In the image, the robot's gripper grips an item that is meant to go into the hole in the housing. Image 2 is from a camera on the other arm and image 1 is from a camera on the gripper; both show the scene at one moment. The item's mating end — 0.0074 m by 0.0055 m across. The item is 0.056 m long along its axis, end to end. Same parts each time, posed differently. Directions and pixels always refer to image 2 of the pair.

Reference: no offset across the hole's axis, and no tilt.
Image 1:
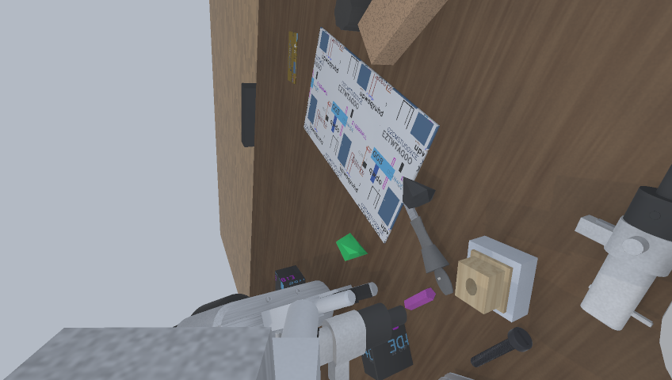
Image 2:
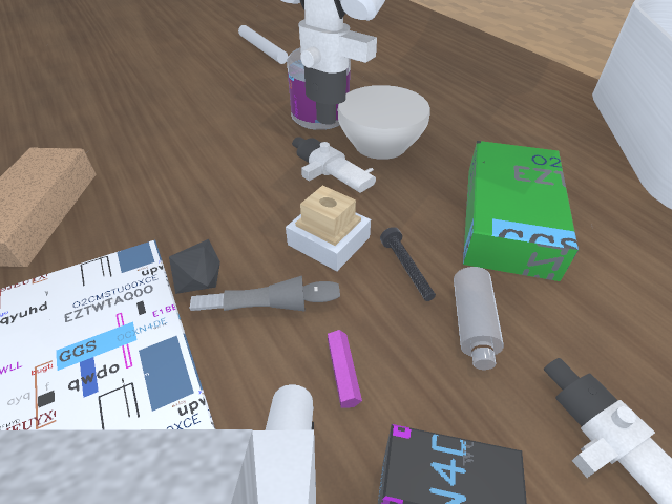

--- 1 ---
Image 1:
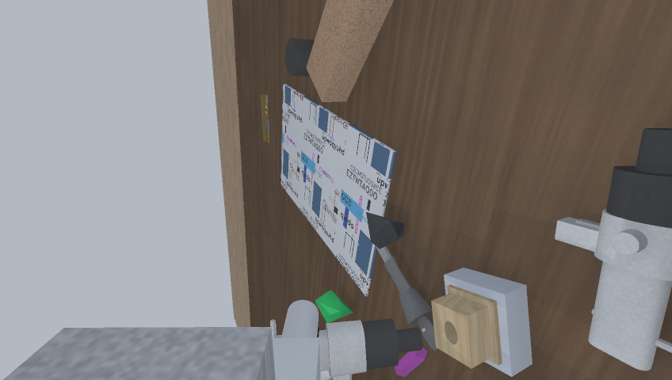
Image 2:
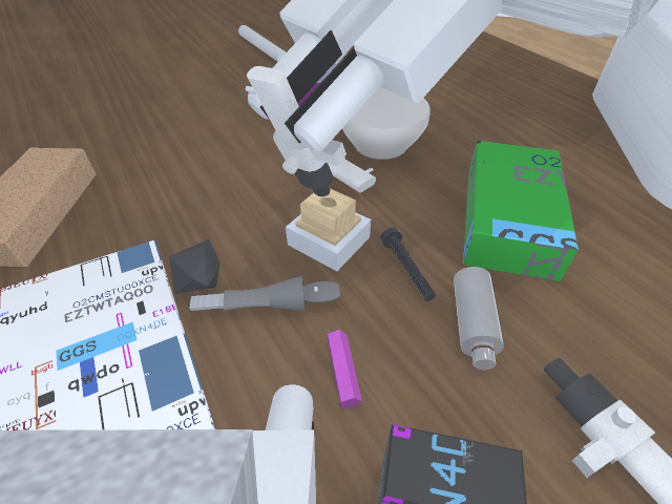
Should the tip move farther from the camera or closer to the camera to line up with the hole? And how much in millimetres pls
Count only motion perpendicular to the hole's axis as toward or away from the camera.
4.4 mm farther
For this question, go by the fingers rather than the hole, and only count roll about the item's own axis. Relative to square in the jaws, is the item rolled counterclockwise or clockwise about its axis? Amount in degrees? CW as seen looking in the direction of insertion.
16 degrees counterclockwise
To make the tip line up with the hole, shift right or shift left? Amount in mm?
2.3 mm right
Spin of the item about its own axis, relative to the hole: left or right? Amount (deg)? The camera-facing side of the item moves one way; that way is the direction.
3 degrees right
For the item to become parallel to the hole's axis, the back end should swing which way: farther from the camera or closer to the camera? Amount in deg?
14 degrees farther

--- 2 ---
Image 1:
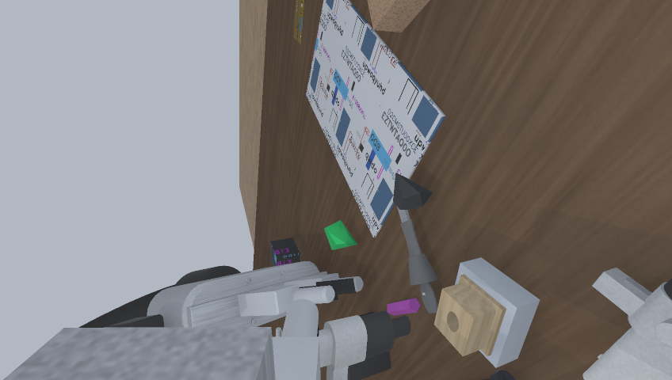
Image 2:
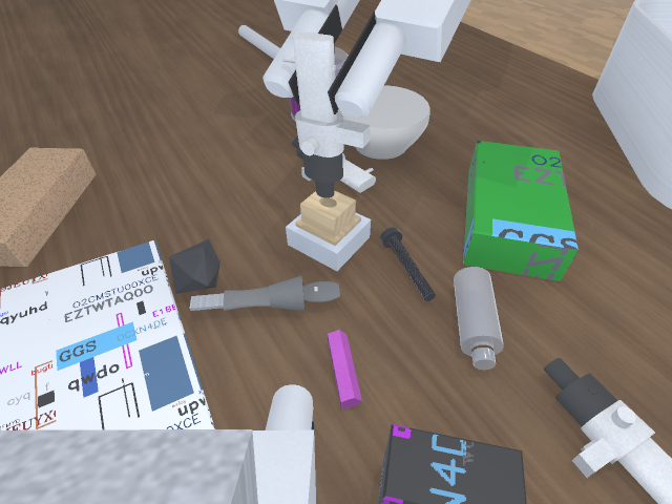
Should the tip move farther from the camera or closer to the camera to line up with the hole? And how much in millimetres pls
10.3 mm farther
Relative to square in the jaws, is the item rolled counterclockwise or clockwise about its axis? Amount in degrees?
0 degrees
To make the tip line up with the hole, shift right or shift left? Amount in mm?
1.0 mm right
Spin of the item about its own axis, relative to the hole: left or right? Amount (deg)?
8 degrees right
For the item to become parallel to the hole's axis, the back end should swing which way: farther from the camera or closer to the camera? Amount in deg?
2 degrees closer

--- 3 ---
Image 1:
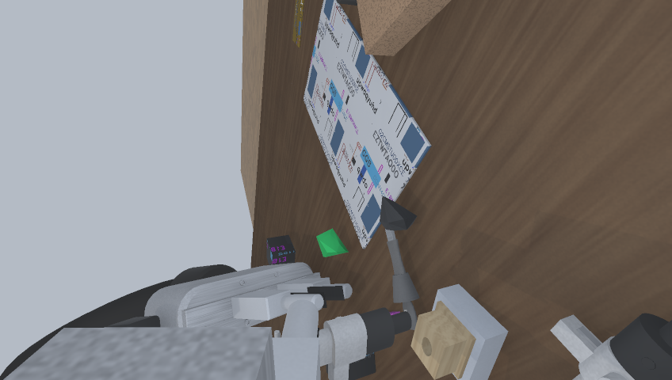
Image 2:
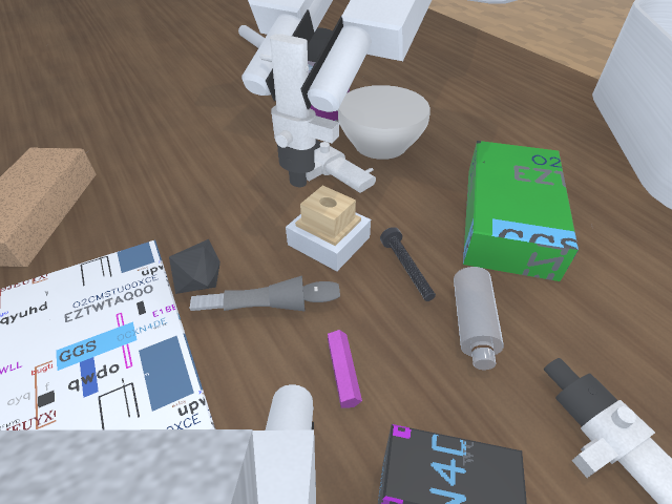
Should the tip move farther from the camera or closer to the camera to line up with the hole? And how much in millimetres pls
3.7 mm closer
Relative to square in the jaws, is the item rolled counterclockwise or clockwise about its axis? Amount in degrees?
3 degrees clockwise
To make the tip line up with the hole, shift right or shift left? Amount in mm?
12.0 mm right
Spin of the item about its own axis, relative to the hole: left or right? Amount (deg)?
8 degrees right
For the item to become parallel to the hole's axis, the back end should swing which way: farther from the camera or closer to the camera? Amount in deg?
0 degrees

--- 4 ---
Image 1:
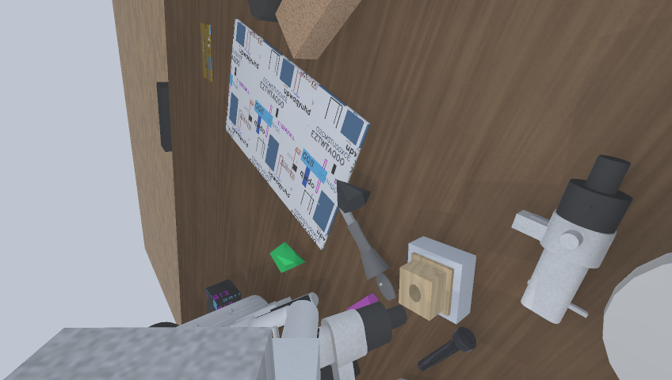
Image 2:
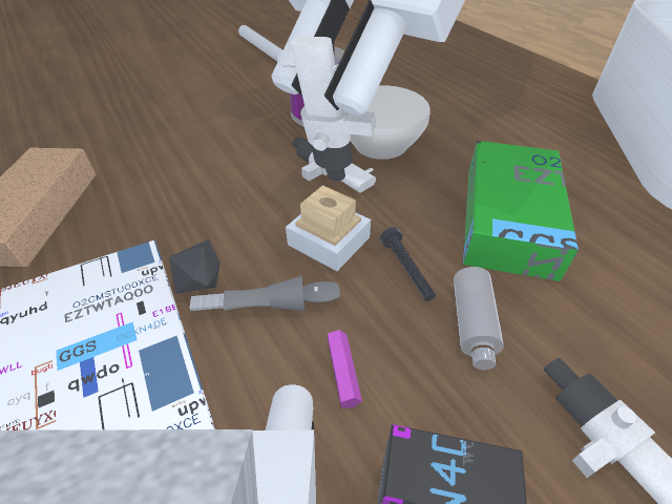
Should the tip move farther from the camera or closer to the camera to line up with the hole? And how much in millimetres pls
1.6 mm closer
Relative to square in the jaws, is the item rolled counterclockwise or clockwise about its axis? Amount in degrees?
17 degrees counterclockwise
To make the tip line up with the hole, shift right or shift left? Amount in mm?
3.6 mm left
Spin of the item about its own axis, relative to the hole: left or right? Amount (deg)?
17 degrees right
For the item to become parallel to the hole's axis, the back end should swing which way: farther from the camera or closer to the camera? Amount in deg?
9 degrees farther

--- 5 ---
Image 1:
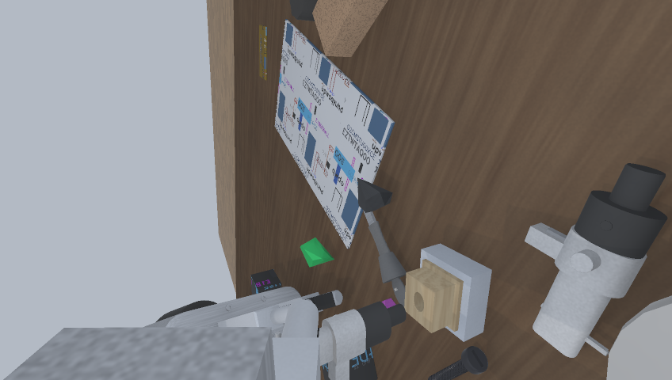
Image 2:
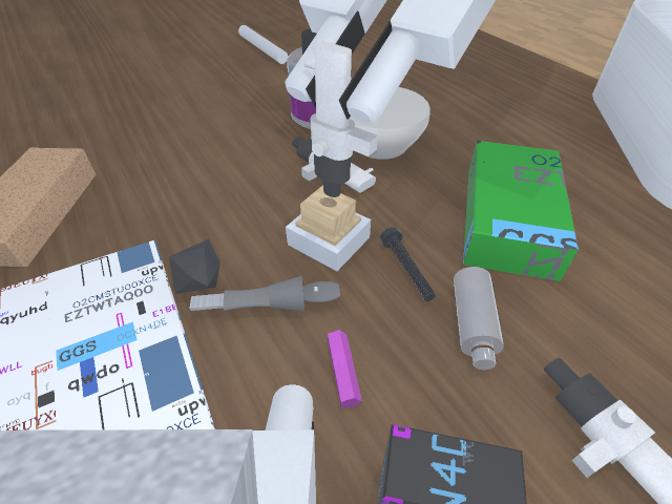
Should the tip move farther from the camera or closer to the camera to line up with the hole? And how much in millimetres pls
2.7 mm farther
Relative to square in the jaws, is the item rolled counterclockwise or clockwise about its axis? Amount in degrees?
0 degrees
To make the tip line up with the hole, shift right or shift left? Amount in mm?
1.7 mm left
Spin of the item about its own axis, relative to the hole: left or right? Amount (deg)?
0 degrees
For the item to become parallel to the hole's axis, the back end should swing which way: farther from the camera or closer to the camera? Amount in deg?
0 degrees
